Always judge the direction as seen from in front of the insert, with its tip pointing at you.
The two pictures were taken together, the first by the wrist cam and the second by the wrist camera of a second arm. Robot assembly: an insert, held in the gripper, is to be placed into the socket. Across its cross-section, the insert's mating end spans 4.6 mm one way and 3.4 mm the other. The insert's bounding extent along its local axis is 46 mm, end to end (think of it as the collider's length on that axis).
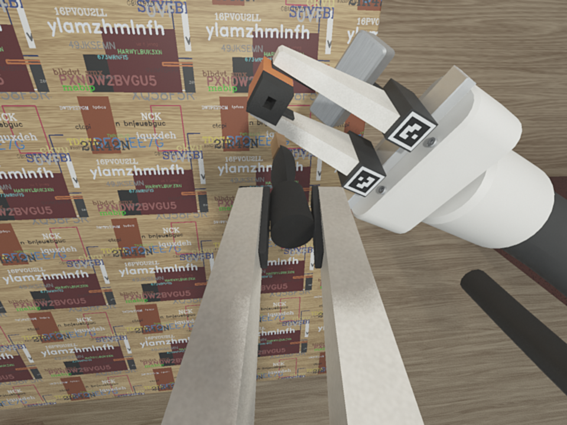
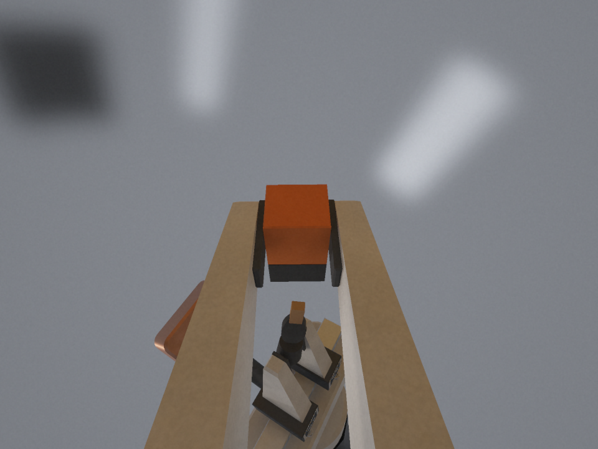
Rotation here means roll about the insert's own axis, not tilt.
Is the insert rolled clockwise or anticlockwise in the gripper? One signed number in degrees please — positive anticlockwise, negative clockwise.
27
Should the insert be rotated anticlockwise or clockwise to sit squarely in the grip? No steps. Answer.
Clockwise
